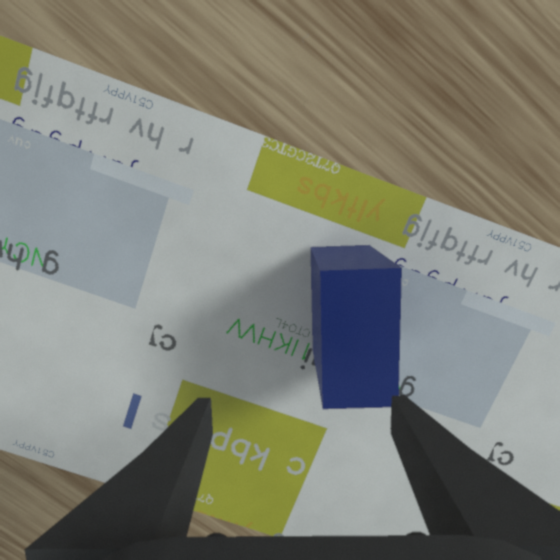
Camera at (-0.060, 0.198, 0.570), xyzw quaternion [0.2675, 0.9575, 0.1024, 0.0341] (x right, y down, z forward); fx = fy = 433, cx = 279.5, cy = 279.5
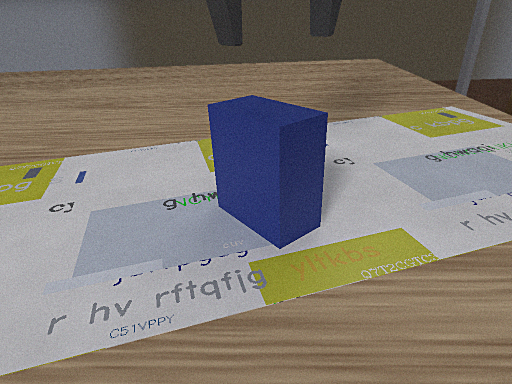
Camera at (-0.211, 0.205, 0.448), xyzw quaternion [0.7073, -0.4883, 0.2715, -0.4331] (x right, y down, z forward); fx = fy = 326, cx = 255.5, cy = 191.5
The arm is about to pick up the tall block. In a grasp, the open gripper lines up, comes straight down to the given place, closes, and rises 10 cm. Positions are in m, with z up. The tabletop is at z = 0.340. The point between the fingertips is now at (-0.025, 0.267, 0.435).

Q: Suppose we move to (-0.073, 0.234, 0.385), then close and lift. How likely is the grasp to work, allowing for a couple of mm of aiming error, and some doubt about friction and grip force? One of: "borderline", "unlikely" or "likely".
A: borderline

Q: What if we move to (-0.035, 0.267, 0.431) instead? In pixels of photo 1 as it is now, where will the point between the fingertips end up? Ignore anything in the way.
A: (324, 395)

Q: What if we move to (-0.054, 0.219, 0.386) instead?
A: (298, 235)

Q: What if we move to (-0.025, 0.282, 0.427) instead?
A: (321, 435)

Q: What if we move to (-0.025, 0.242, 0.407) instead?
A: (267, 329)
